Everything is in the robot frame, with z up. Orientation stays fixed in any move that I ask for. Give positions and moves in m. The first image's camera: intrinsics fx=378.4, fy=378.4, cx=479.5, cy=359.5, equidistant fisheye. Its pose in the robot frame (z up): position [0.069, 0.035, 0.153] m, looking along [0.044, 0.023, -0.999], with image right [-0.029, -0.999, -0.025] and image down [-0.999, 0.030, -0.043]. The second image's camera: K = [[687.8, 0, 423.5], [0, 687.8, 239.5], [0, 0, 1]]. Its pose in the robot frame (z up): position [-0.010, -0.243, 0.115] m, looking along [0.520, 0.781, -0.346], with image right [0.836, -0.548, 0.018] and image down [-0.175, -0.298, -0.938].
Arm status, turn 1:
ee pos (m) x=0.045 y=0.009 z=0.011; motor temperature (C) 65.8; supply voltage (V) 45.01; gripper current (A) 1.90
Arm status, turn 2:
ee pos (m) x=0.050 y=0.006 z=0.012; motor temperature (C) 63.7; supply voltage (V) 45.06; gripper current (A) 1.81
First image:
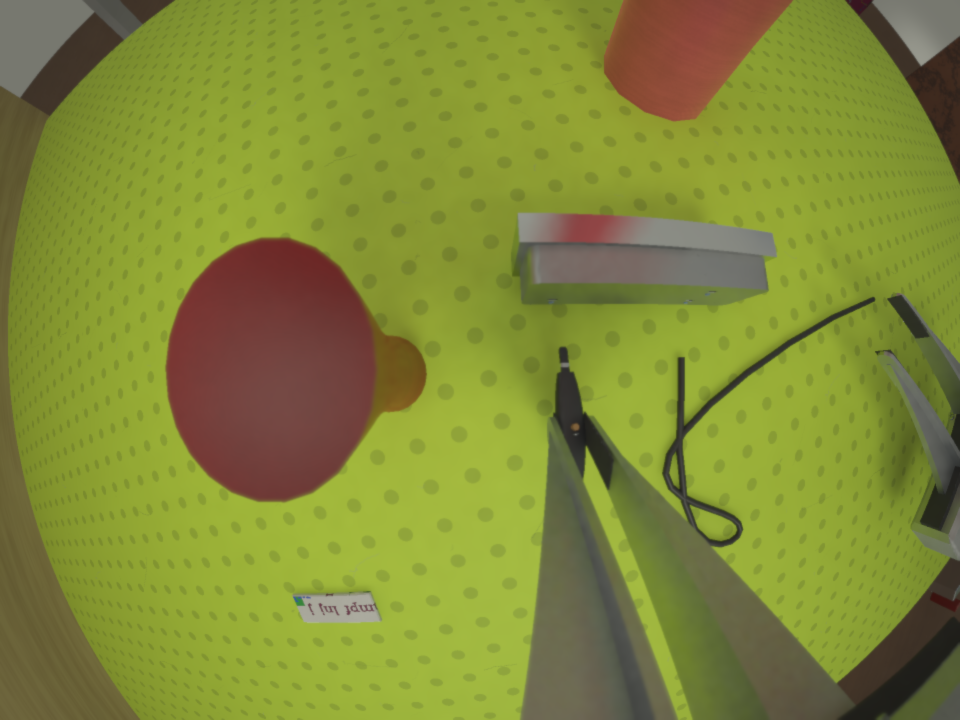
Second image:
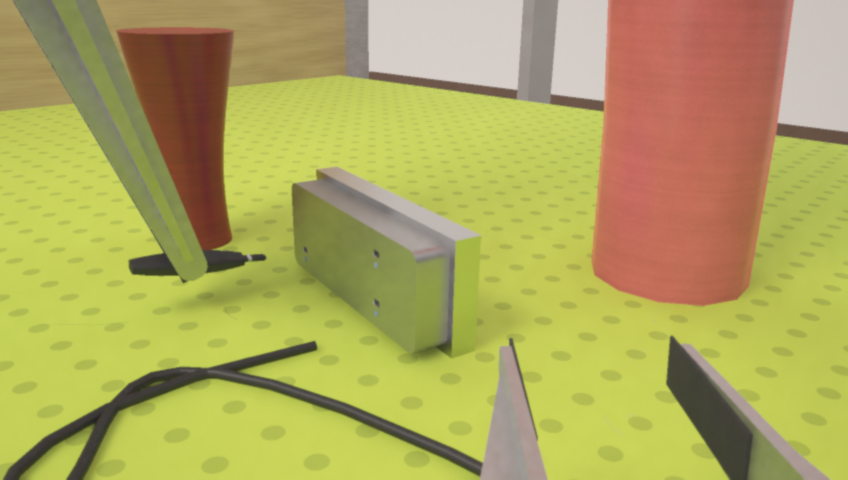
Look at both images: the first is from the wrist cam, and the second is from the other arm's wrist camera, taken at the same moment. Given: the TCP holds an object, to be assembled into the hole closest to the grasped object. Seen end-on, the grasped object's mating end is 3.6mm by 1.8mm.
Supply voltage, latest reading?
45.06 V
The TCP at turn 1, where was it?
x=0.045 y=0.009 z=0.011
